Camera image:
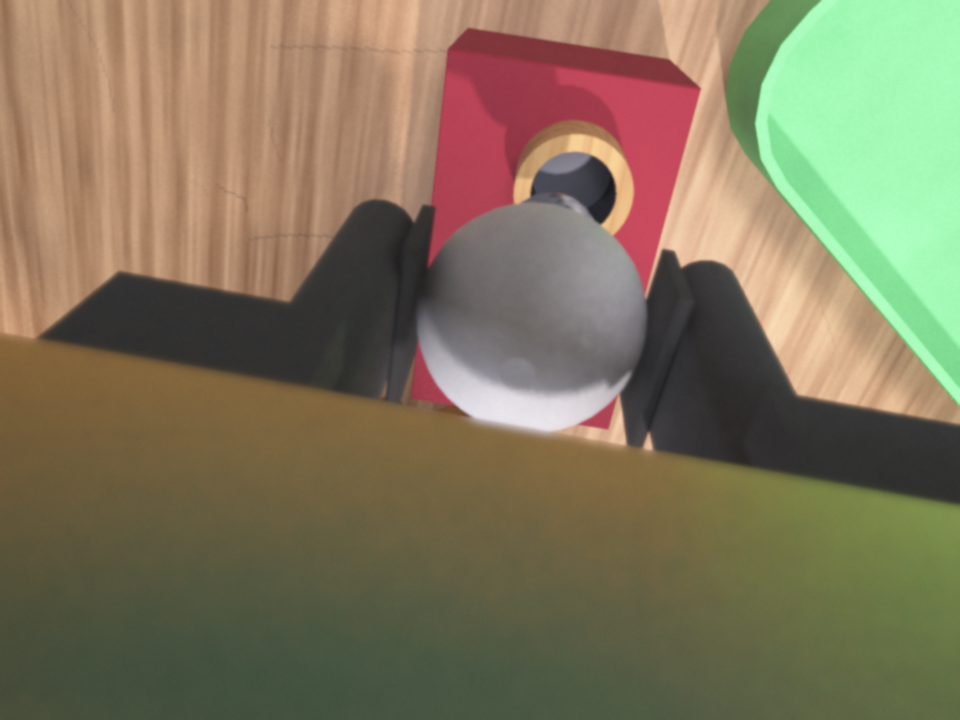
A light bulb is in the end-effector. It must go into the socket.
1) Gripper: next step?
Swing the light bulb's rear end 5 deg right, pivoting on its leading end. Move the light bulb 4.9 mm right. Then slide it straight in.

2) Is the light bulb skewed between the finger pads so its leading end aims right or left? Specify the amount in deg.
Right, 5 deg

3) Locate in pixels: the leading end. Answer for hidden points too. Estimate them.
(550, 234)

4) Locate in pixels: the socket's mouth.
(573, 195)

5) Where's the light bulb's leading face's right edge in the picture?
(592, 232)

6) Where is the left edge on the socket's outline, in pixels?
(530, 198)

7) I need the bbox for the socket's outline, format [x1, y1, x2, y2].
[530, 151, 616, 236]

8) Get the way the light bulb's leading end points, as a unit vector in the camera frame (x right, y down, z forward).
[0.16, -0.47, 0.87]

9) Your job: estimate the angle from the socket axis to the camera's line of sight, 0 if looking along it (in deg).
17 deg

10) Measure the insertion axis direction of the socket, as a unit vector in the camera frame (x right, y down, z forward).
[0.08, -0.49, 0.87]

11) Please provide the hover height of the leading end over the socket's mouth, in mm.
22.3 mm

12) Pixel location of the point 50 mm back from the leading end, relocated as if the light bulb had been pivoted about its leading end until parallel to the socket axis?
(552, 369)

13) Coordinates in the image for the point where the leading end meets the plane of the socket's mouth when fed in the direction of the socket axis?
(550, 199)

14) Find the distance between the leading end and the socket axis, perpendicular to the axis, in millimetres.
4.9 mm
